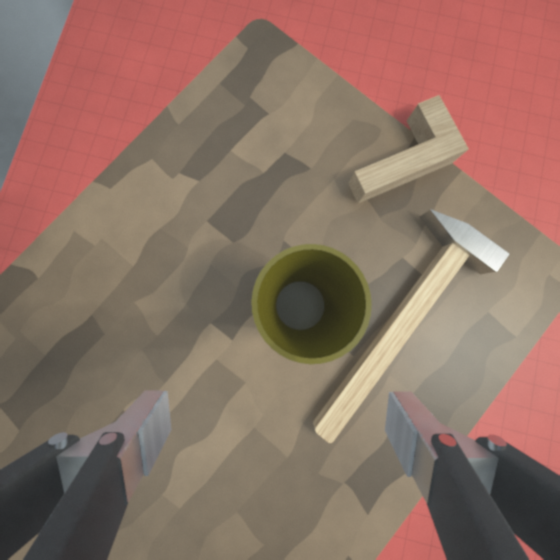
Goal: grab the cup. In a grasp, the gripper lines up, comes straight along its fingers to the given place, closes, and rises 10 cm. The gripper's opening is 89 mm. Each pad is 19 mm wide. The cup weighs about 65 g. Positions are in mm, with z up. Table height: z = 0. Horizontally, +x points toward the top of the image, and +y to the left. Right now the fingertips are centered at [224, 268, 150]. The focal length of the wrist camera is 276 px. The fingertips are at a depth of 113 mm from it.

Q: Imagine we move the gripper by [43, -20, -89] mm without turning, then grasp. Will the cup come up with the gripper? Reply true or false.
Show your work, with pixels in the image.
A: Open fingertips: [246, 306] and [365, 307]
Their height above the table: 61 mm
Way in: clear.
The fingers overlap it by 40 mm from their tips.
Width at the pads: 71 mm
Once gripped, the pads press on it head-on.
Weight: about 65 g
Center of mass: [304, 304]
The pads can hold that.
Answer: true

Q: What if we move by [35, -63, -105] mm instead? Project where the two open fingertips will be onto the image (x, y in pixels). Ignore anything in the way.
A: [302, 317] and [412, 317]

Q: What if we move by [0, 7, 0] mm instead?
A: [152, 410] and [370, 411]
